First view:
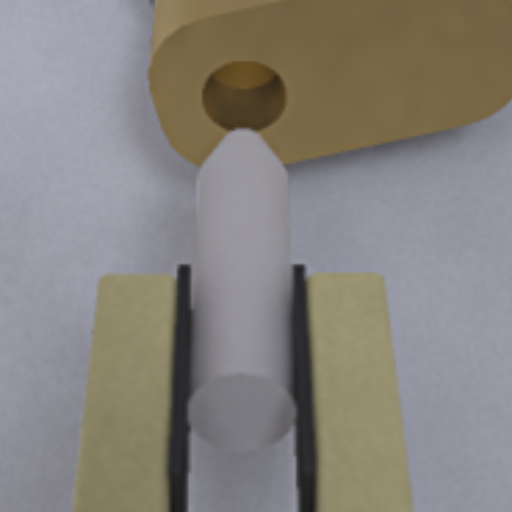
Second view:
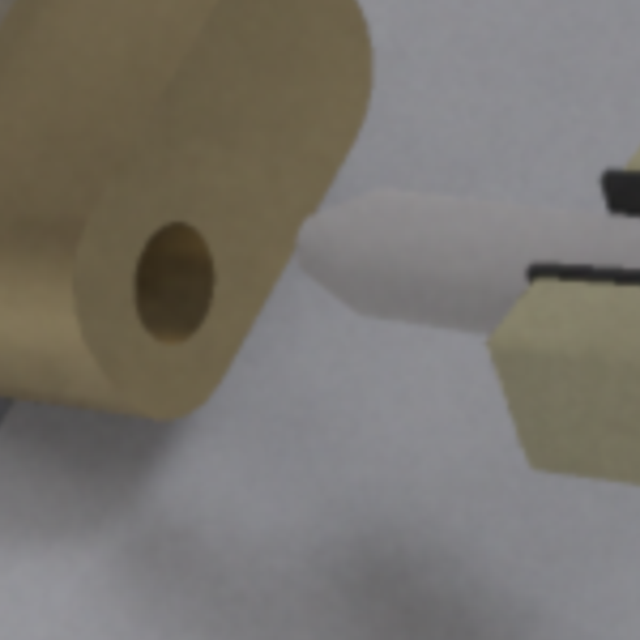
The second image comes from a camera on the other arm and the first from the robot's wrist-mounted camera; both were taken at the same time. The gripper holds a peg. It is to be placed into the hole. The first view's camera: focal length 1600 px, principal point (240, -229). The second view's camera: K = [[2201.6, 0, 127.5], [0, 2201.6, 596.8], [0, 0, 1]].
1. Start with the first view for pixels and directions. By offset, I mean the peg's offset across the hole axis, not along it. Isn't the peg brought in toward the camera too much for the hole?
Yes

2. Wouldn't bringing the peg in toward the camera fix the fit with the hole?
No

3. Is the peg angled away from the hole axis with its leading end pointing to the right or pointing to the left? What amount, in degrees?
right, 0.4 degrees
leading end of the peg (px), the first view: (242, 146)
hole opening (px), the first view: (244, 97)
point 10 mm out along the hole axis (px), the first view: (244, 147)
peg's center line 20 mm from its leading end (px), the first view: (242, 279)
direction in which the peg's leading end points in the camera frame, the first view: [0.00, -0.45, 0.90]
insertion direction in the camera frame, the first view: [0.00, -0.39, 0.92]
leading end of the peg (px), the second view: (313, 245)
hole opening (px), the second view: (175, 283)
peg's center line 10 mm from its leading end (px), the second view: (420, 259)
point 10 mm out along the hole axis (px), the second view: (266, 291)
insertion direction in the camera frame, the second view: [-0.74, -0.16, 0.66]
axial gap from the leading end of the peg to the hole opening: 17 mm
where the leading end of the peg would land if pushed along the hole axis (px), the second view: (150, 233)
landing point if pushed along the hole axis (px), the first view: (242, 59)

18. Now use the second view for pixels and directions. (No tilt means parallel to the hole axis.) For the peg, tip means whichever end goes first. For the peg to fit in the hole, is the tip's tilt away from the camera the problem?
No

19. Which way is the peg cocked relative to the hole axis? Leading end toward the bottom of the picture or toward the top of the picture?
up

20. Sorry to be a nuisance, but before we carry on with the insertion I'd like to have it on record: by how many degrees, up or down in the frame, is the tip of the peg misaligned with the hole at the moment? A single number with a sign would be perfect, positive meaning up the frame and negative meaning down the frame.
+3.0°
